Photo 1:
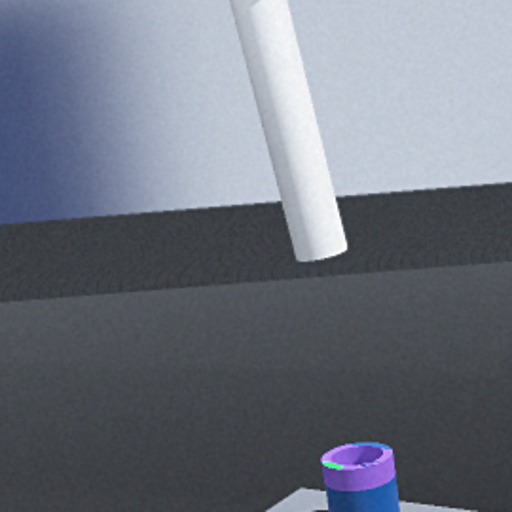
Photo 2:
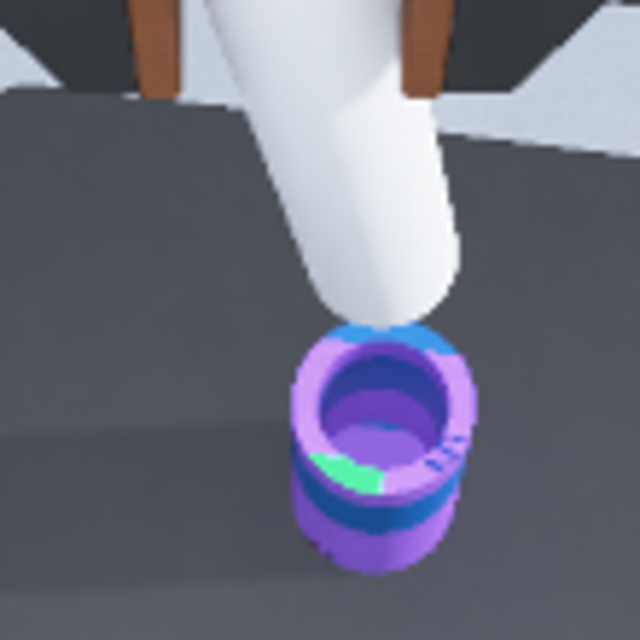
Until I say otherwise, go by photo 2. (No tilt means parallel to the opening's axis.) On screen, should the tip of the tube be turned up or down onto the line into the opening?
down
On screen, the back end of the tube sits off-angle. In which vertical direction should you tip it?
Up
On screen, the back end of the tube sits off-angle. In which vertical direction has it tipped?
Down
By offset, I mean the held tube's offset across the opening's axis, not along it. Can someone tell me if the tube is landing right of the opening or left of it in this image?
It's landing left of it.
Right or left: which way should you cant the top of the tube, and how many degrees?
Right, 6 degrees
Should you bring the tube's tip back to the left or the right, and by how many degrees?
The left, 6°
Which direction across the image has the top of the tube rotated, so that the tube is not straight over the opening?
Left
